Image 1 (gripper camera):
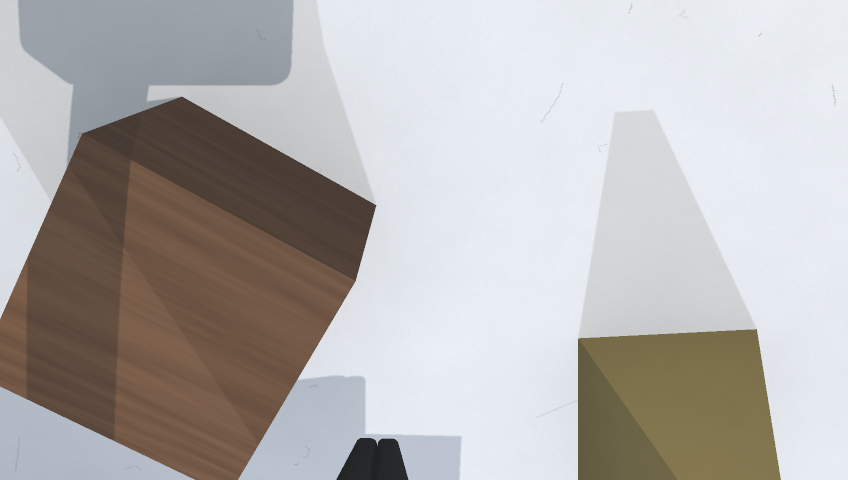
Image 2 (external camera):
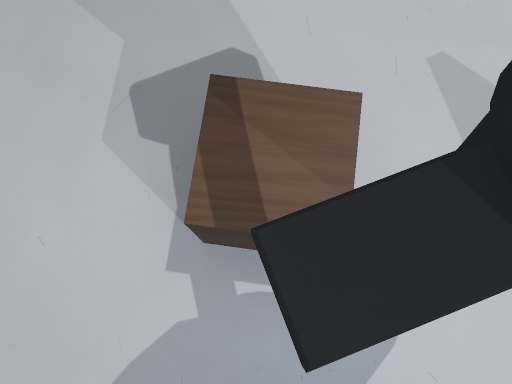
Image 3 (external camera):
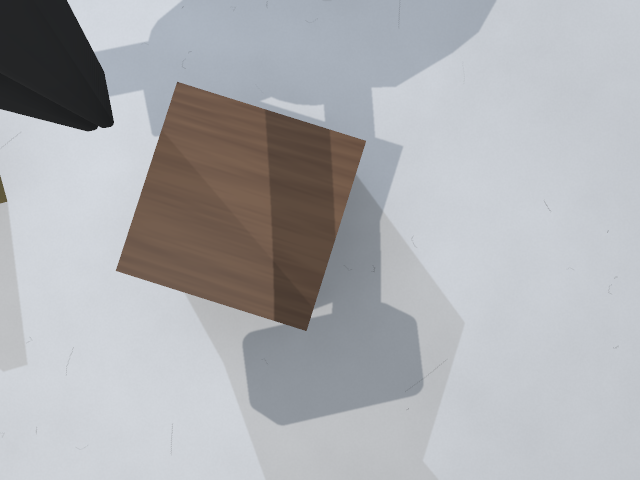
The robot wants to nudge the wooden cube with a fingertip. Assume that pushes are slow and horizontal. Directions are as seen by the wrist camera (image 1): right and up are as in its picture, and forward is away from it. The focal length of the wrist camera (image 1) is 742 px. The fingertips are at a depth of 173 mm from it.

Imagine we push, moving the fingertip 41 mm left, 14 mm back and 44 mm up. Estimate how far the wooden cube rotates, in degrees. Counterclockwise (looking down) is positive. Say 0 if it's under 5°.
0

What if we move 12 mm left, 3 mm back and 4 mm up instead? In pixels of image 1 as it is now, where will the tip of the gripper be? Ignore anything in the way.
[323, 456]
